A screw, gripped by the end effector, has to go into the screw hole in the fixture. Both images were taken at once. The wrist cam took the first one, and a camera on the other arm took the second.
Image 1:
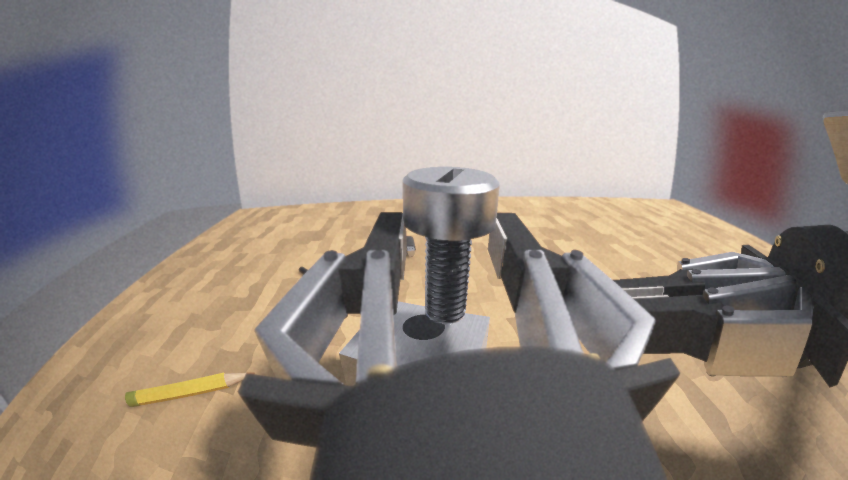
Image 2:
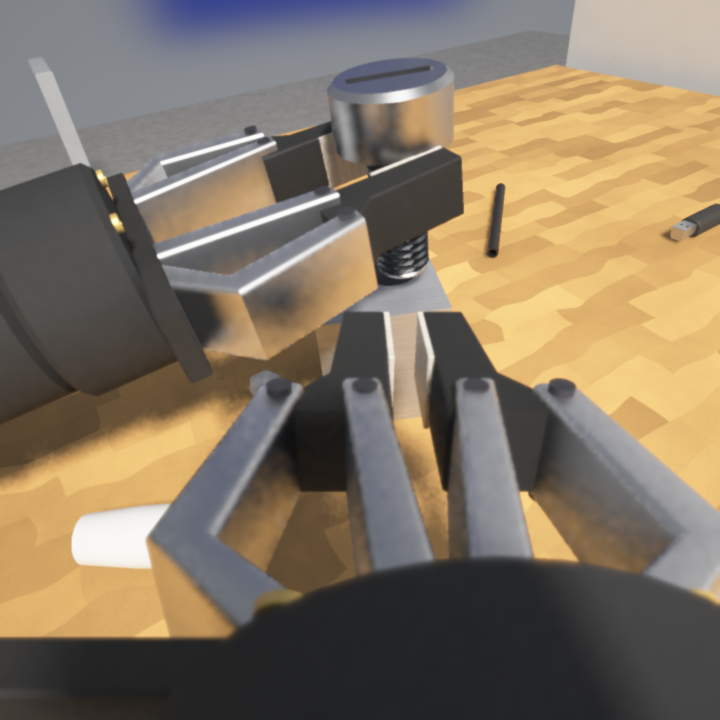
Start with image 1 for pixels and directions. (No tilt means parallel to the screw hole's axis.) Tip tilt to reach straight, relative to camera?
3.1° toward the camera.
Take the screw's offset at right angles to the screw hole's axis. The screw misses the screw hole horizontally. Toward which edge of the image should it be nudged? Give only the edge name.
left
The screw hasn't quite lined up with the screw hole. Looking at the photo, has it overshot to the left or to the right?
It has overshot to the right.
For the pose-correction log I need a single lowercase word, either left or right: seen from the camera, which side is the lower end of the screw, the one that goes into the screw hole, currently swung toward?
left
